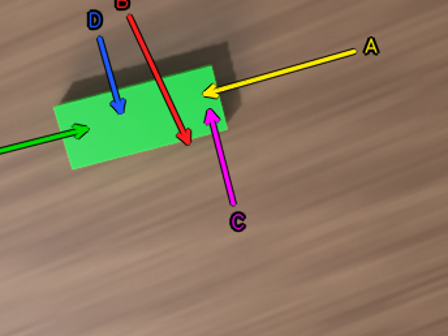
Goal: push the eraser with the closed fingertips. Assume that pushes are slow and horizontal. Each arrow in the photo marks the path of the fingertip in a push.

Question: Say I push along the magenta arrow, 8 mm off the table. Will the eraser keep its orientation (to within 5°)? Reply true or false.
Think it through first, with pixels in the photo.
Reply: The push goes from (233, 203) to (209, 111).
In the photo, it goes mostly up.
The center of mass is at (142, 116).
The push's line passes right of the center of mass.
Pushing up, right of the center of mass, turns it counterclockwise.
Answer: false
